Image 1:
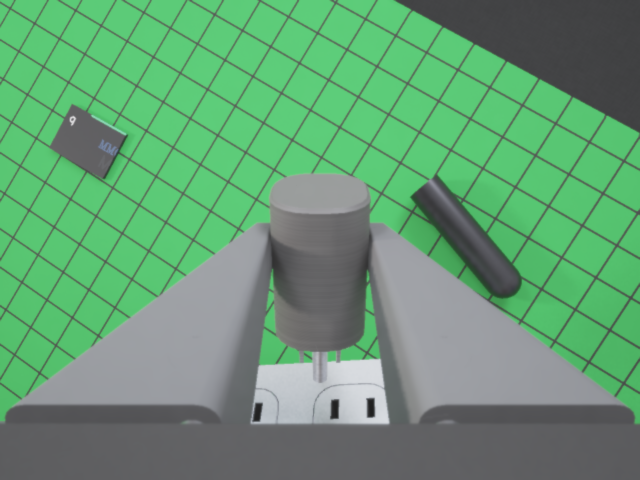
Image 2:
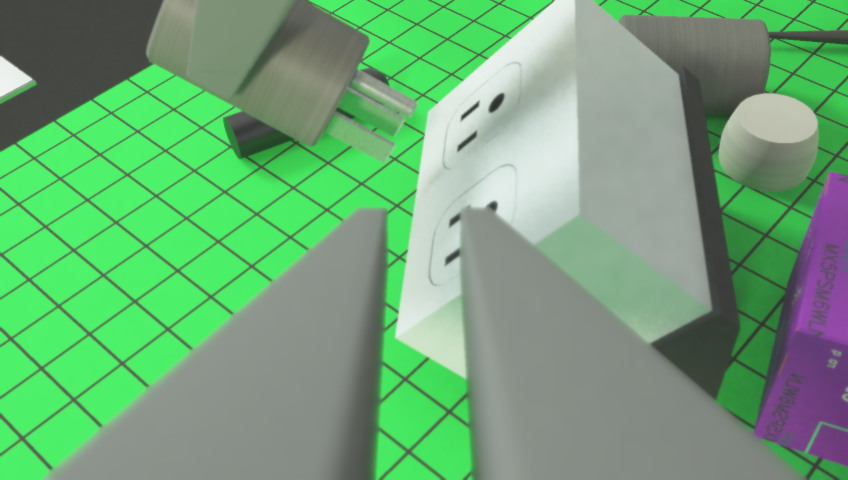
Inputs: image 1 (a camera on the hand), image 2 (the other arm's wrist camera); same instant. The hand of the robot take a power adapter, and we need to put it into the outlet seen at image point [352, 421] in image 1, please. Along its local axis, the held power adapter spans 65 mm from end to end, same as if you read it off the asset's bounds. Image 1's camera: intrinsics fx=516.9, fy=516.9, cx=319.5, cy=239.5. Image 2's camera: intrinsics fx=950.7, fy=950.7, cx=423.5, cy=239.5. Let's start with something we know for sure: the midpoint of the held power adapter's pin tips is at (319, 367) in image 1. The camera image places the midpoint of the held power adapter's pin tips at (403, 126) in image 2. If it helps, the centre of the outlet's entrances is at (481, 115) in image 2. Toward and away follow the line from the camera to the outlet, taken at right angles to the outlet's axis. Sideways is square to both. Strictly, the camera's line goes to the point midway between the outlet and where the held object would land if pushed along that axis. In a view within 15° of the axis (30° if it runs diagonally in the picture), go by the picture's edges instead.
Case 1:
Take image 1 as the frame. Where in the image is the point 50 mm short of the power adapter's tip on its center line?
(319, 235)
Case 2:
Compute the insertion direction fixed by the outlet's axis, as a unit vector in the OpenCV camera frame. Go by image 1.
[0.15, 0.76, 0.63]
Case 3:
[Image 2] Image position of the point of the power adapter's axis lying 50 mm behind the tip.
(229, 31)
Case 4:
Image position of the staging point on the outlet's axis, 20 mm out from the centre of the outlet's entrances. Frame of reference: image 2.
(424, 72)
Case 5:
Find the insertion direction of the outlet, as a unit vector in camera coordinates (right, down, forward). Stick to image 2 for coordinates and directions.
[0.76, 0.49, 0.42]
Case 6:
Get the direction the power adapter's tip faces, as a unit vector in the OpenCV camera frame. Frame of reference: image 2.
[0.87, 0.46, 0.17]
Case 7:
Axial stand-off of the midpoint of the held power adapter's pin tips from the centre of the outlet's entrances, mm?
16.6 mm
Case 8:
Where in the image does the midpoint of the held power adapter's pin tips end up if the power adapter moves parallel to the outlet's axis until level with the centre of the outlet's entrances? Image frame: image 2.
(451, 160)
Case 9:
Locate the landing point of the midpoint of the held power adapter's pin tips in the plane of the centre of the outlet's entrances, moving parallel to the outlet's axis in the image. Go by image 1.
(326, 395)
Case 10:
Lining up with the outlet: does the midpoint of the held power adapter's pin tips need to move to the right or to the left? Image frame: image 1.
right
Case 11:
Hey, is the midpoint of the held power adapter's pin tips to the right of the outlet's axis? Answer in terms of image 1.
no
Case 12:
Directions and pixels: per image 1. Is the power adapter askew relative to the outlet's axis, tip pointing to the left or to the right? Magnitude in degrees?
left, 11°
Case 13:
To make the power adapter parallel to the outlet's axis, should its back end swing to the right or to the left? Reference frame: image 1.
left
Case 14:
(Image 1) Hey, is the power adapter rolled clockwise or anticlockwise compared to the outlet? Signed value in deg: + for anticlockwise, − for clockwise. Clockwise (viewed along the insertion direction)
+4
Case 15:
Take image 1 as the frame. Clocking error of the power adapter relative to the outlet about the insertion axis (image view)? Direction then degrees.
CCW 4 deg
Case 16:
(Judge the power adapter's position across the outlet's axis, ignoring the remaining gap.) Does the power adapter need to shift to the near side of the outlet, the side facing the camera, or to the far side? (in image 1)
near
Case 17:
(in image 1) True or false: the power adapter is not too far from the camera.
False
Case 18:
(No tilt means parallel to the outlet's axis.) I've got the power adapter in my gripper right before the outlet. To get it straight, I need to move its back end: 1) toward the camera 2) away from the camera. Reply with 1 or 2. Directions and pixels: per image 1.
1
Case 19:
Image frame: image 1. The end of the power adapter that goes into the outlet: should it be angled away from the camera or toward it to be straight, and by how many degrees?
Away from the camera, 12°
